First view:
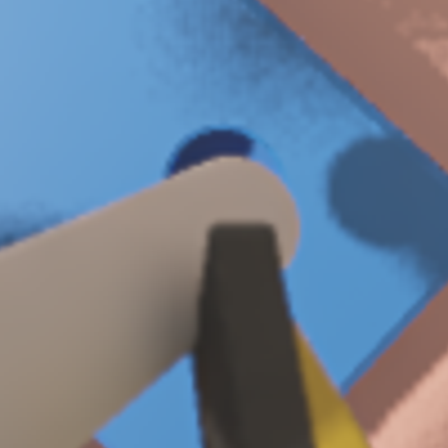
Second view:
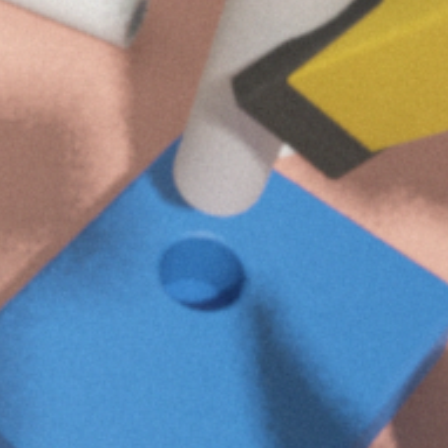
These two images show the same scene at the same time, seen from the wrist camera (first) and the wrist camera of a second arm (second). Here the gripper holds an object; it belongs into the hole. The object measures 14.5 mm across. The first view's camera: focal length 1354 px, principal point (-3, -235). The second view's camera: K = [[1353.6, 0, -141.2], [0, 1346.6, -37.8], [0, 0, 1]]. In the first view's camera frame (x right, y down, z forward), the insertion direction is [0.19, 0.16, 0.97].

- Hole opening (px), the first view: (224, 188)
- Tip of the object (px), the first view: (236, 222)
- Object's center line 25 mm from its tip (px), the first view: (172, 262)
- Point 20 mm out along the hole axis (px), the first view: (220, 212)
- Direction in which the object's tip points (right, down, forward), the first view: [0.41, 0.15, 0.90]
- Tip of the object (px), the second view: (218, 173)
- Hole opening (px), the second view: (202, 270)
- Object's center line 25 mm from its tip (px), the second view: (243, 111)
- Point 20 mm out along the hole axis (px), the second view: (216, 207)
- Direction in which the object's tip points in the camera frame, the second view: [0.08, 0.51, 0.86]
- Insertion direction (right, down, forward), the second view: [0.07, 0.69, 0.72]
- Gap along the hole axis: 27 mm
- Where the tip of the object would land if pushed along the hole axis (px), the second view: (200, 261)
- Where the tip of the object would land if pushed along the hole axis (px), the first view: (239, 187)
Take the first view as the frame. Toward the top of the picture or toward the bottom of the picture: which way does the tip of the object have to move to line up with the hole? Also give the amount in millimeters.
0 mm
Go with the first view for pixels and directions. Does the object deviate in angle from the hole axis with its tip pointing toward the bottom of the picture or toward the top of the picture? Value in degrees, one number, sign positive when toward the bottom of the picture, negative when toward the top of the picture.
0
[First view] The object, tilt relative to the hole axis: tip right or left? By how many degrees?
Right, 13°
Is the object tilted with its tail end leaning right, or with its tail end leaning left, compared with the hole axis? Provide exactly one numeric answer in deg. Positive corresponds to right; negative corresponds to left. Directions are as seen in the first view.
-13
